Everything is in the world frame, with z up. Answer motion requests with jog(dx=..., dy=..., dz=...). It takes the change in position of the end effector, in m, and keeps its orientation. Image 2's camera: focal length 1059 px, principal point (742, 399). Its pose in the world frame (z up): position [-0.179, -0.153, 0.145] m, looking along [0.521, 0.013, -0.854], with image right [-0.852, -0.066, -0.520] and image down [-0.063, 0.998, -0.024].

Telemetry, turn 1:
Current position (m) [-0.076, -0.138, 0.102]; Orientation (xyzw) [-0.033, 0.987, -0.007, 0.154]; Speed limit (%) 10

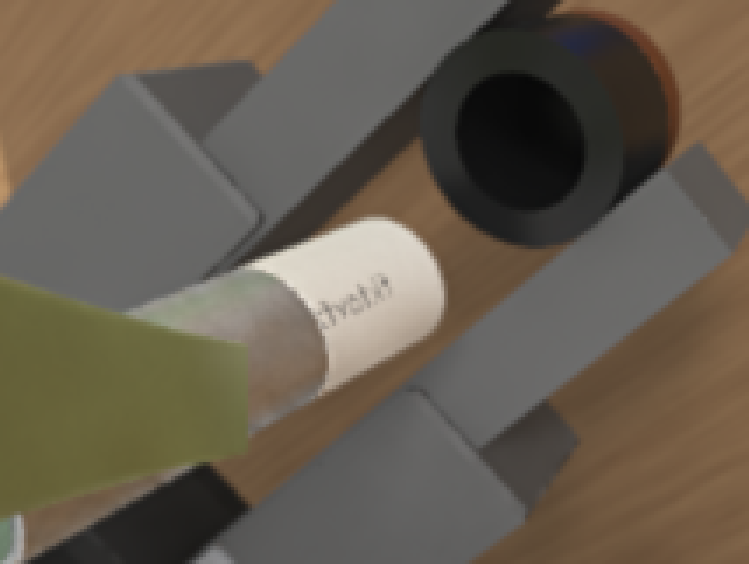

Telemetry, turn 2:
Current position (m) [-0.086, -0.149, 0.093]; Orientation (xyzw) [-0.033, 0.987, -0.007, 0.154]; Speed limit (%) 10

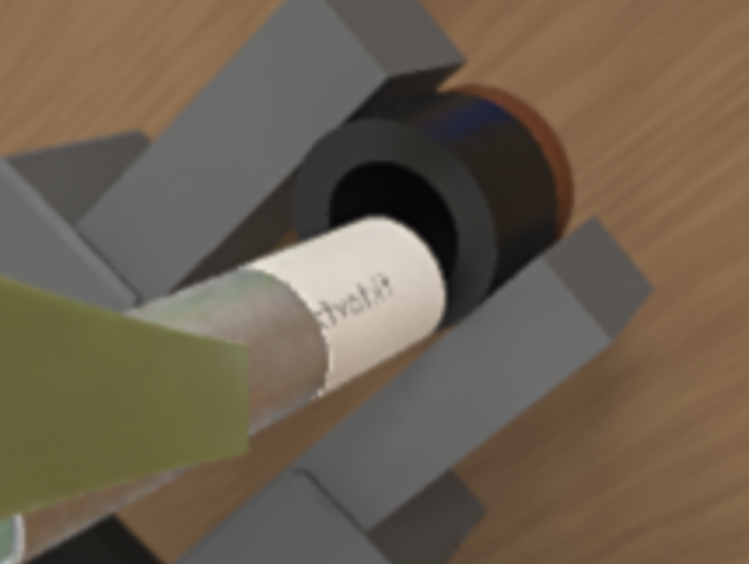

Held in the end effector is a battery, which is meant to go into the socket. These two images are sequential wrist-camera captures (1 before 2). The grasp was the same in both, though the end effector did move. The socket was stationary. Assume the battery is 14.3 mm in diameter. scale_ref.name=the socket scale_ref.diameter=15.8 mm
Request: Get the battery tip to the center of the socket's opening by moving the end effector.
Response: jog(dx=0.000, dy=-0.005, dz=0.001)
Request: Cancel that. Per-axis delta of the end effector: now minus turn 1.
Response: [-0.010, -0.011, -0.009]
